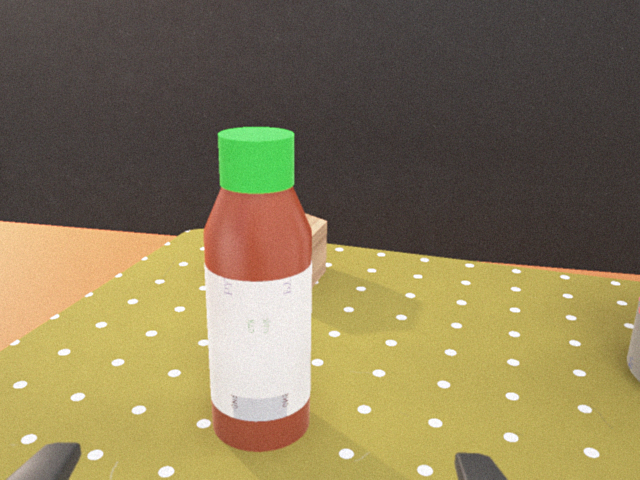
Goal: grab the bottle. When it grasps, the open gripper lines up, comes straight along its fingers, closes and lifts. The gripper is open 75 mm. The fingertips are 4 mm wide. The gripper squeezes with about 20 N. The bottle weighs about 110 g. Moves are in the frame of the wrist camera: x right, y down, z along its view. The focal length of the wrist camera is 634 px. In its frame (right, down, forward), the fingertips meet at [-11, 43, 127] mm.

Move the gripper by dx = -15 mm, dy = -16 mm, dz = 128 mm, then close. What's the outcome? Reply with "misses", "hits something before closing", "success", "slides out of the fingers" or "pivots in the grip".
success

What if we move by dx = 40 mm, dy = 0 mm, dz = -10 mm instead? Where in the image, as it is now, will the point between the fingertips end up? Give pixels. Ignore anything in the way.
[476, 471]

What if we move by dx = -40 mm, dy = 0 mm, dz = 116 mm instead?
[187, 351]

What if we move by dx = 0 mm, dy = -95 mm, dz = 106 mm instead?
[291, 97]

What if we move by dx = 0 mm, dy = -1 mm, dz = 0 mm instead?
[267, 447]
